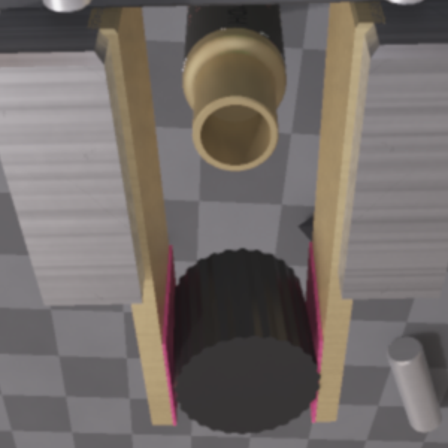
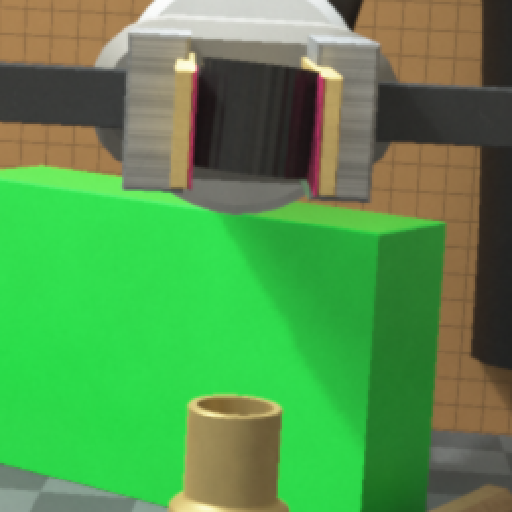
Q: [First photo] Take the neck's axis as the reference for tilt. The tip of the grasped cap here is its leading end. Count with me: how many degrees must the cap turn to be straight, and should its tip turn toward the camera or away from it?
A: 3.9 degrees, toward the camera.

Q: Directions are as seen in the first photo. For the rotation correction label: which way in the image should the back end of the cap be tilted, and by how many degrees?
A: Left, 3.9°

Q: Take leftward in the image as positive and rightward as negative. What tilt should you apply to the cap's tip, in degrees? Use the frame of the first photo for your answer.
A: -3.9°

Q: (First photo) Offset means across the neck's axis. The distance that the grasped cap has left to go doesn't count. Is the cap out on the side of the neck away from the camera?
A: Yes
